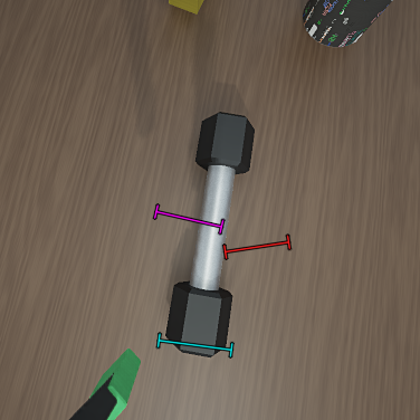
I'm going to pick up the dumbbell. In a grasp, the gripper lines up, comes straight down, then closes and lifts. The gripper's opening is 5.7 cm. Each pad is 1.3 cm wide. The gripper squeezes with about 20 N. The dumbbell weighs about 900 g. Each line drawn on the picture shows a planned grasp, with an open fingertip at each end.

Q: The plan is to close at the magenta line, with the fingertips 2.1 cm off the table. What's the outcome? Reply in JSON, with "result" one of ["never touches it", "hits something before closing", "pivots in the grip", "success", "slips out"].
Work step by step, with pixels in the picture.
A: Open fingertips: (156, 211) and (221, 226)
Way in: a finger hits the dumbbell at (222, 234).
Answer: {"result": "hits something before closing"}
